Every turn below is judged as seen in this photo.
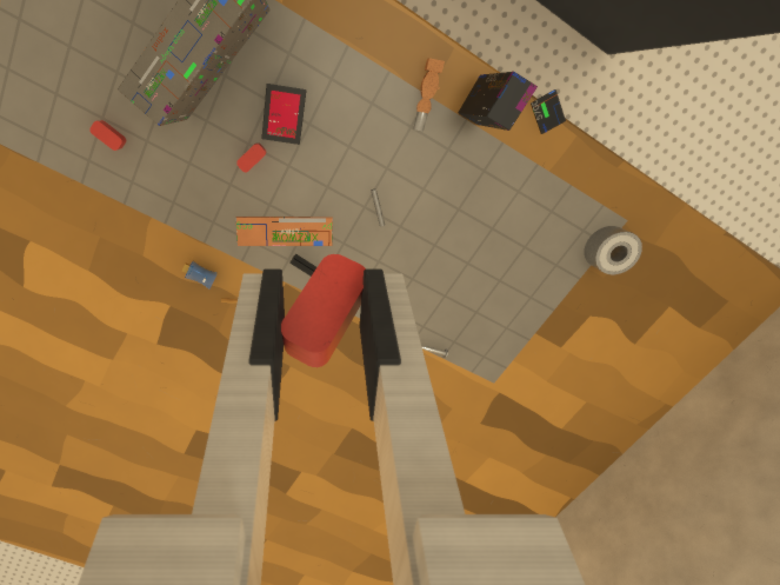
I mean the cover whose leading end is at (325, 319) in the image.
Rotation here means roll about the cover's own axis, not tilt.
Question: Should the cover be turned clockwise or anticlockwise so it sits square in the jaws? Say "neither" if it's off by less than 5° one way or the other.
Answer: anticlockwise
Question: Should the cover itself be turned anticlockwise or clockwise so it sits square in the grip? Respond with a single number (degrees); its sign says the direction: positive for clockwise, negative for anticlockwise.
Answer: -29.4
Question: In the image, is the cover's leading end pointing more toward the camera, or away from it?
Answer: away
